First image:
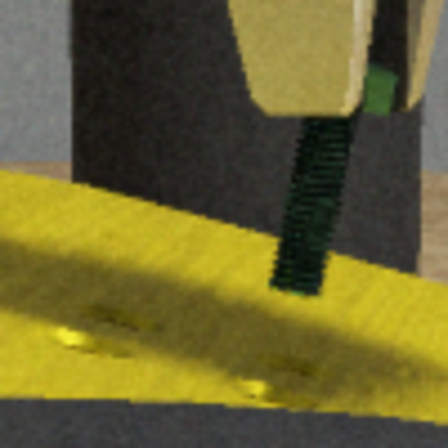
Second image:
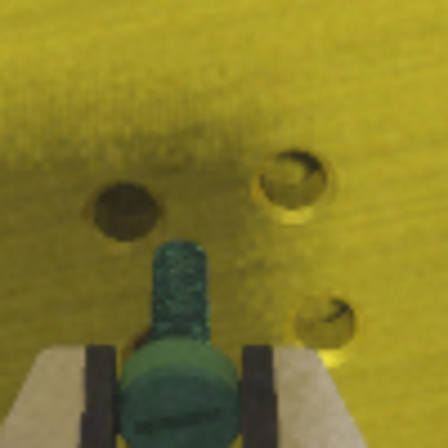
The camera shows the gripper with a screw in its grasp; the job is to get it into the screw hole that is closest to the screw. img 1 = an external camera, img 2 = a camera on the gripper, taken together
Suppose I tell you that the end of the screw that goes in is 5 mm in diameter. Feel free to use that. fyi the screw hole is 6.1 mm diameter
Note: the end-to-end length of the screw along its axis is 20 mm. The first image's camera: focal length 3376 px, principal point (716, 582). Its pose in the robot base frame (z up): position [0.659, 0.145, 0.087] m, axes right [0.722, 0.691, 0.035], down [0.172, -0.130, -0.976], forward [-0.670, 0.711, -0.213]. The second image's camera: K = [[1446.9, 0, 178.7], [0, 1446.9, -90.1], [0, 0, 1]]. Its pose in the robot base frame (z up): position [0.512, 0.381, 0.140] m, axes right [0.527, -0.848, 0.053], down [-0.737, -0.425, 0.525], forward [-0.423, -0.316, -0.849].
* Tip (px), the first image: (294, 291)
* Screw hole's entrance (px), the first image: (294, 365)
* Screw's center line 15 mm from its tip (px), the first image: (330, 118)
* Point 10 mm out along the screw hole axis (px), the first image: (322, 255)
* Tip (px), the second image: (180, 261)
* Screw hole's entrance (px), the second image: (125, 218)
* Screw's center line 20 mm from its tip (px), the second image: (179, 420)
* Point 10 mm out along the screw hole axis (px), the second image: (121, 279)
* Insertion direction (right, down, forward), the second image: [0.00, -0.32, 0.95]
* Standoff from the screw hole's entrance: 7 mm
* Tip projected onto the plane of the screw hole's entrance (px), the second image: (180, 219)
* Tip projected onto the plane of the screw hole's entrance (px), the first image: (274, 370)
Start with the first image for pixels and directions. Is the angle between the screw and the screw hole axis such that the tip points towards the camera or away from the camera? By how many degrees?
Towards, 1.3°
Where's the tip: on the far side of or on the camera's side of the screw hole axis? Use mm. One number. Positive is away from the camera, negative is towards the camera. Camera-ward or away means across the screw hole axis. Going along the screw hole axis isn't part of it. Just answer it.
-5
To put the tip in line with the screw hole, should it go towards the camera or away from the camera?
Away
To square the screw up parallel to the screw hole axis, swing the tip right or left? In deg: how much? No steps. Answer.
Left, 2.6°
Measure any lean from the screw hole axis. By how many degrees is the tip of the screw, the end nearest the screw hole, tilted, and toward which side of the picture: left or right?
2.6° to the right
